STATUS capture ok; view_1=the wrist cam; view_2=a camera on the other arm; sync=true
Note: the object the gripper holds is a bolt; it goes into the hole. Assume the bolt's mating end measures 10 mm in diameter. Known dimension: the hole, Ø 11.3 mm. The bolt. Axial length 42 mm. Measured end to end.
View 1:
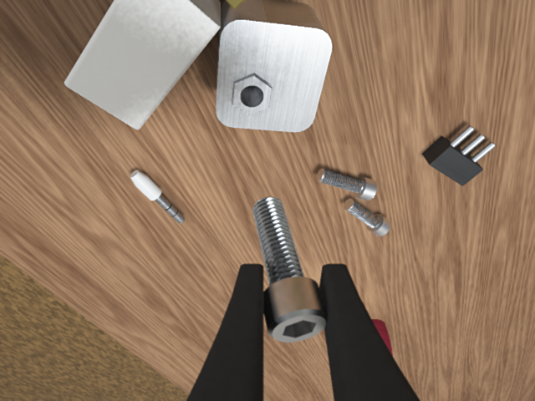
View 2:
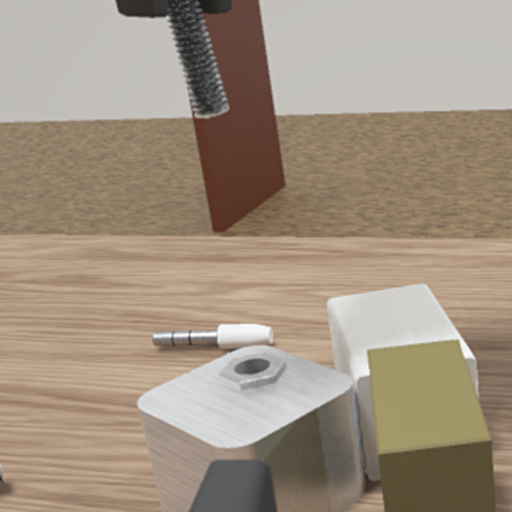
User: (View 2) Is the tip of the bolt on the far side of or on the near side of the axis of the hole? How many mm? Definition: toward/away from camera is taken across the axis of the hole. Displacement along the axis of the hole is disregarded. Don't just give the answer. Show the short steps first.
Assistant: View 2: tip at [212, 112], hole at [252, 366]
View 1: tip at [267, 206], hole at [252, 96]
Let g be the gap along the axis, d the offset away from view 2's camera, and s the offset to the right in view 2
s ≈ 0.9 mm
In view 2 it looks 70.4 mm out along the axis: 0.9 g + 0.43 d = 70.4
In view 1 it looks 0.6 mm across the axis (right is positive): -0.74 d - 0.67 s = 0.6
Solving: g = 79.0 mm, d = -1.6 mm
=> 1.6 mm to the near side

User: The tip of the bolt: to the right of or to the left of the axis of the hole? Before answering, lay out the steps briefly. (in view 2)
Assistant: Tip at [212, 112], hole at [252, 366]
Gap along the axis ≈ 78.6 mm
Pushed straight in, it lands at [255, 368]
Its miss has a component of 3.1 px right
Scale that way ≈ 3.31 px/mm
Offset = 3.1 / 3.31 = 0.9 mm
=> right

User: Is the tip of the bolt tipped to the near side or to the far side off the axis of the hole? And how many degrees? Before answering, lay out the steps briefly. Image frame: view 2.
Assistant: If it were straight, the bolt would be seen about 80° from end-on
It's seen about 78° from end-on
Its rear end leans 80 - 78 = 2° to the near side, so its tip points to the far side
=> 2° to the far side

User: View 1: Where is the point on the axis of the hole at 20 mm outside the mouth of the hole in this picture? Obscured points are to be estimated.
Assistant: [254, 118]

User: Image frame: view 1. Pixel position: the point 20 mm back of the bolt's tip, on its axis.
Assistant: [280, 256]

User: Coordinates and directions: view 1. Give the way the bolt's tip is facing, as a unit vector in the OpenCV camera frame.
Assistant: [-0.18, -0.70, 0.69]

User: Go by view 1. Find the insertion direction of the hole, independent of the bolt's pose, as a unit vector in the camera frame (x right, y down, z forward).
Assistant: [-0.08, -0.68, 0.73]

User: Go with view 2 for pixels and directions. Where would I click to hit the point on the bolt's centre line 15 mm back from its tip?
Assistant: [196, 58]

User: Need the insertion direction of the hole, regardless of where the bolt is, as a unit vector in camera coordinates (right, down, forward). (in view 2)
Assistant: [0.08, 0.91, 0.40]

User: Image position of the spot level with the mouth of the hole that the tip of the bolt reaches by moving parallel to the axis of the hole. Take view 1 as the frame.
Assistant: [252, 92]
